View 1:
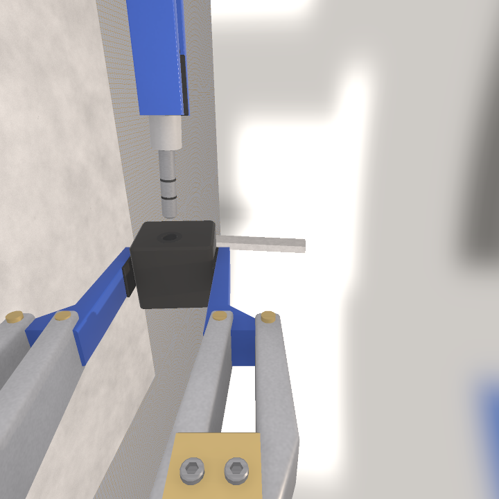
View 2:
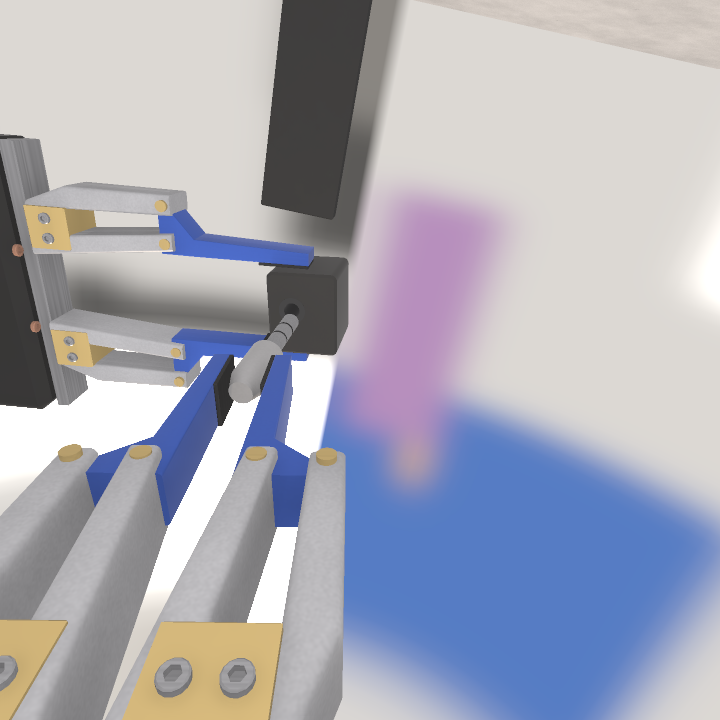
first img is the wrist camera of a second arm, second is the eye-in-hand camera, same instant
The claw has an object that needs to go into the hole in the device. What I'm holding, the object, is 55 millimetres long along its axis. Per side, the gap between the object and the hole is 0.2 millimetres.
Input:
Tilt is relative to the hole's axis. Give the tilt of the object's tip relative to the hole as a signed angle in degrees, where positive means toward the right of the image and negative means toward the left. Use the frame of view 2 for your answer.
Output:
+2°
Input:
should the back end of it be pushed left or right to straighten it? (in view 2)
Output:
right
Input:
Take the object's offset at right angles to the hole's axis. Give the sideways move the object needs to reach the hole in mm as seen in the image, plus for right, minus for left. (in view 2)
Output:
-2.2 mm
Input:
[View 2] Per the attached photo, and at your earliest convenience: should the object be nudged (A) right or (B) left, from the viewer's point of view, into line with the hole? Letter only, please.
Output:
B
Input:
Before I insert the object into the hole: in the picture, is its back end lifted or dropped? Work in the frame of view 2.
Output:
Dropped
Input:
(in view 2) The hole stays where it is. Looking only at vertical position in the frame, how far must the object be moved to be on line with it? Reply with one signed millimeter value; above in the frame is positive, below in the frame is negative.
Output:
+0.7 mm
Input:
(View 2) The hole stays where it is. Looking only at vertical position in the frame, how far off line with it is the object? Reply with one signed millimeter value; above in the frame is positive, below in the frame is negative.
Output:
-0.7 mm
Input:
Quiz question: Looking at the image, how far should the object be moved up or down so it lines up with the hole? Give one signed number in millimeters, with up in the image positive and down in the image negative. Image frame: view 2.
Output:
+0.7 mm
